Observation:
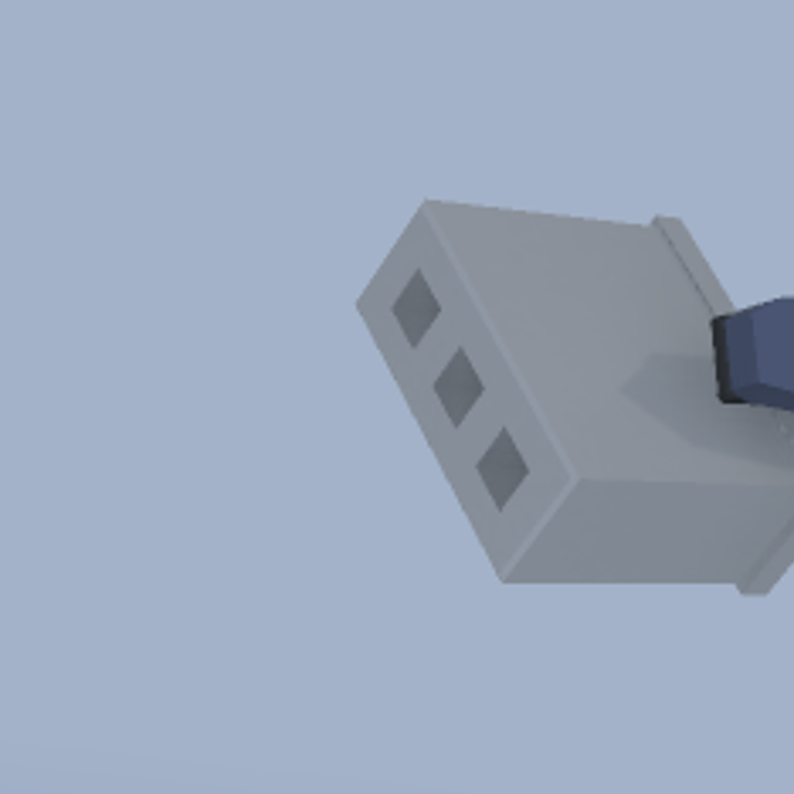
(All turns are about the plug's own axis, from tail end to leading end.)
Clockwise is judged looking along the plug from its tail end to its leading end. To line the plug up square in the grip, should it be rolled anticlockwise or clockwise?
Anticlockwise
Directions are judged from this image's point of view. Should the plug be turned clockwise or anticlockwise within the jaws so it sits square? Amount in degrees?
Clockwise, 32 degrees
